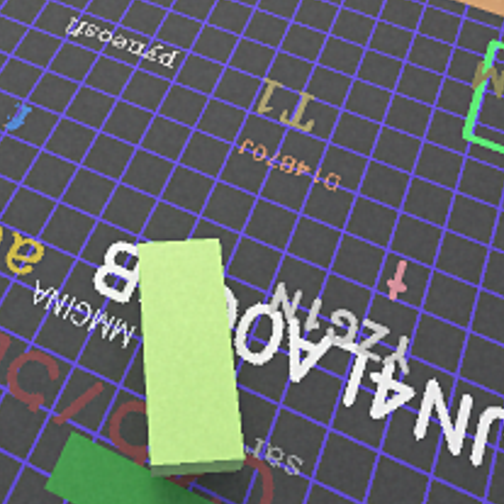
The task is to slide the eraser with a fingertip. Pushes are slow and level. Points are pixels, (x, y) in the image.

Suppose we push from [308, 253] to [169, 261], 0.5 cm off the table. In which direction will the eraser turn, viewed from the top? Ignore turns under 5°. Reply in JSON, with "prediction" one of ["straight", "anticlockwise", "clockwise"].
{"prediction": "anticlockwise"}
